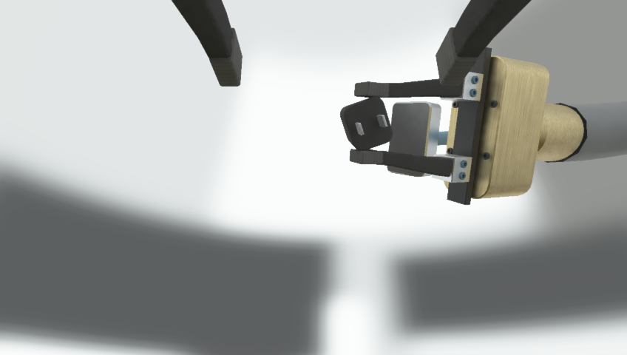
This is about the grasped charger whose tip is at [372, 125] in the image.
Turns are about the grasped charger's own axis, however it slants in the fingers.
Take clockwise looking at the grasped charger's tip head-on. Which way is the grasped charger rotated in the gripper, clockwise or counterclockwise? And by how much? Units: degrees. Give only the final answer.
22° counterclockwise
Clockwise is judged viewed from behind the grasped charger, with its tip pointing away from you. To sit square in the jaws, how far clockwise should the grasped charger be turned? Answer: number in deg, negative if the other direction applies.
-22
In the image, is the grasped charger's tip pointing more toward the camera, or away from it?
toward
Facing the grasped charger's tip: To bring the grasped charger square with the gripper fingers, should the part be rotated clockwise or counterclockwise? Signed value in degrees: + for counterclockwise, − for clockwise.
-22
